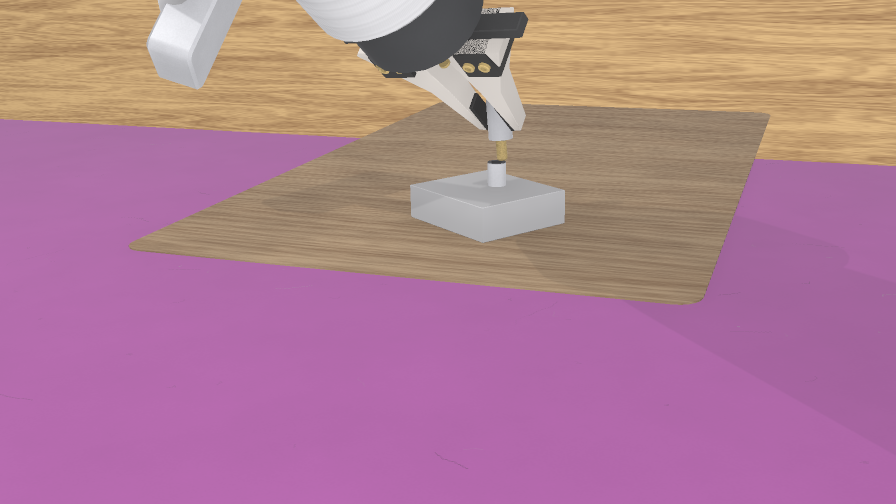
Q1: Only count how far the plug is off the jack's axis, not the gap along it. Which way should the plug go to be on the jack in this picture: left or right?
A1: left
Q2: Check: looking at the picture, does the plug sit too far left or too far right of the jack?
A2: Too far right
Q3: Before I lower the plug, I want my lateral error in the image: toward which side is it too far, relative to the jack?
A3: The right.
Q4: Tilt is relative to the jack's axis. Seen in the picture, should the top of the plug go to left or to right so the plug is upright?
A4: right
